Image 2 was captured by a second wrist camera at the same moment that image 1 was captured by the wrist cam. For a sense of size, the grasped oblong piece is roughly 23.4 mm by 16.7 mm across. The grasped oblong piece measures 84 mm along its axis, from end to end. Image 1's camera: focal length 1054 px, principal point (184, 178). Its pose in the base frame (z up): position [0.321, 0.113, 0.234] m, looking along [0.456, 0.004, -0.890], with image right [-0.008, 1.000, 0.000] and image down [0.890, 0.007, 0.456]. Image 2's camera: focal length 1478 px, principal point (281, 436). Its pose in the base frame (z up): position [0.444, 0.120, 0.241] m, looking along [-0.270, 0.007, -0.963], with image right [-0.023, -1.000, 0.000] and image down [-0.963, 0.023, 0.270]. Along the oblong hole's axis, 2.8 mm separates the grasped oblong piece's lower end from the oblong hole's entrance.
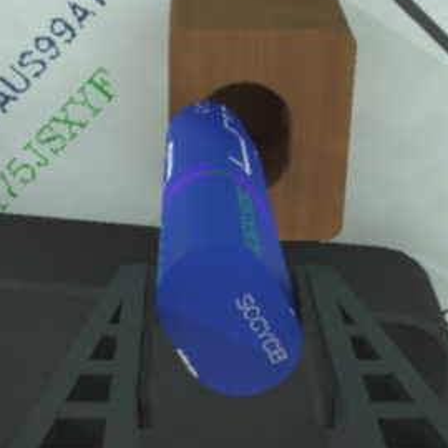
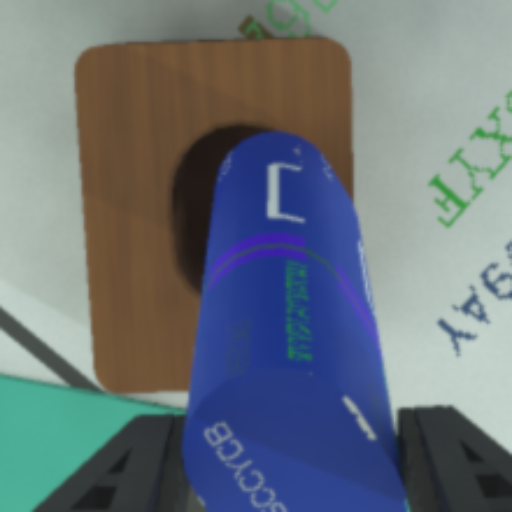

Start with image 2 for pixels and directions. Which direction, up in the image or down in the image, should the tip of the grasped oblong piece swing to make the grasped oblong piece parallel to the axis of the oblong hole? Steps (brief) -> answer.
Tip at (287, 210)
50 mm back along its center line: (291, 341)
If it were straight, that would be at (289, 266)
The difference has a component of 76.0 px down in the image
At about 8.97 px/mm, that's 76.0 / 8.97 = 8.5 mm
Its rear end leans asin(8.5 / 50) = 10° that way, so its tip points up in the image
So: Down
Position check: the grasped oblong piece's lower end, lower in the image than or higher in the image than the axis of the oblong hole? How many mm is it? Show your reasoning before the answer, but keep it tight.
Tip at (287, 210), oblong hole at (242, 219)
Gap along the axis ≈ 2.8 mm
Pushed straight in, it lands at (287, 207)
Its miss has a component of 11.8 px up in the image
Scale that way ≈ 6.99 px/mm
Offset = 11.8 / 6.99 = 1.7 mm
So: Higher, 1.7 mm
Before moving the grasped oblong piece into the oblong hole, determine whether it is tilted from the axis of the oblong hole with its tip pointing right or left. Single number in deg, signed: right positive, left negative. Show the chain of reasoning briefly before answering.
Tip at (287, 210)
50 mm back along its center line: (291, 341)
If it were straight, that would be at (289, 266)
The difference has a component of 2.4 px right
At about 9.09 px/mm, that's 2.4 / 9.09 = 0.3 mm
Its rear end leans asin(0.3 / 50) = 0° that way
So: 0
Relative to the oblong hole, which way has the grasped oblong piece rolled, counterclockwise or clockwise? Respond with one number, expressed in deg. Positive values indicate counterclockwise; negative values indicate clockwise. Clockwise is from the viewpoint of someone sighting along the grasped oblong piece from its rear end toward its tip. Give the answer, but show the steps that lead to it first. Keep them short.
Across its tip, its midline runs from (237, 239) to (338, 179)
Matched to the oblong hole, that would run from (228, 211) to (346, 208)
So it's rolled about 30° counterclockwise
So: 30
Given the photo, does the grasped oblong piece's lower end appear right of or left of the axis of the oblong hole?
Right
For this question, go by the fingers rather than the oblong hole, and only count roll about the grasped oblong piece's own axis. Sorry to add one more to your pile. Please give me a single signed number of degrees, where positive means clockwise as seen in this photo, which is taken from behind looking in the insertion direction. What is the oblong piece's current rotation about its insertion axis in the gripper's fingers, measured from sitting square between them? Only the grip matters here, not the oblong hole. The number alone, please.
-30
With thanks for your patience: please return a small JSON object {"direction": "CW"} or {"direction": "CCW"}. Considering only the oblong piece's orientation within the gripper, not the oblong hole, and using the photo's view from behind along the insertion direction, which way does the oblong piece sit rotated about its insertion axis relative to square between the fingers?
{"direction": "CCW"}
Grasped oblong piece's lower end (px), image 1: (213, 153)
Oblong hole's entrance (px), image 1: (243, 141)
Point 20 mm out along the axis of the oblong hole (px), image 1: (248, 184)
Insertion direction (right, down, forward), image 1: [0.00, -0.46, 0.89]
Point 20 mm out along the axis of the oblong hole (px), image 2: (238, 239)
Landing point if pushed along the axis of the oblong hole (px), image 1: (212, 147)
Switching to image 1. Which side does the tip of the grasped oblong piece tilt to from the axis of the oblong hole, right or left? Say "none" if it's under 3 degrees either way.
none
